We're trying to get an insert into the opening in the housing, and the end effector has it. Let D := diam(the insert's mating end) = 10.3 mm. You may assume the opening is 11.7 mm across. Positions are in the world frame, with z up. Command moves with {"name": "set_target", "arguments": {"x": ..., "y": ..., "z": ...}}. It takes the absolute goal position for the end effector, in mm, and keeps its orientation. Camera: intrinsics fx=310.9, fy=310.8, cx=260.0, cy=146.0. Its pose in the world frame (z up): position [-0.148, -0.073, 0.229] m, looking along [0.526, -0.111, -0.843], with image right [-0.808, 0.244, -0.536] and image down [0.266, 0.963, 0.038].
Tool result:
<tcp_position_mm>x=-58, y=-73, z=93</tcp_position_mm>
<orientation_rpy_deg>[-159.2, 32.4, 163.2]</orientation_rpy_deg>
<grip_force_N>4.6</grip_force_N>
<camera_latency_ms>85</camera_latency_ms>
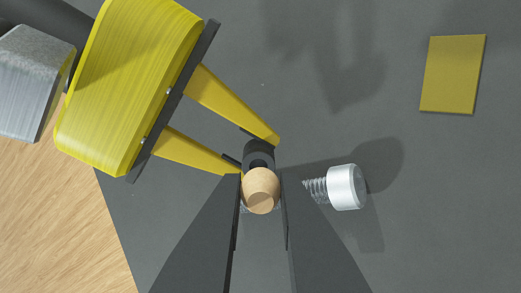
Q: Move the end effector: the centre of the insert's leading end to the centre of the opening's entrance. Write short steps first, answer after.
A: Now at x=-58, y=-73, z=93
Move by x=12, y=-5, z=-18
x: -58 + 12 = -46
y: -73 - 5 = -78
z: 93 - 18 = 75
Answer: {"name": "set_target", "arguments": {"x": -46, "y": -78, "z": 75}}
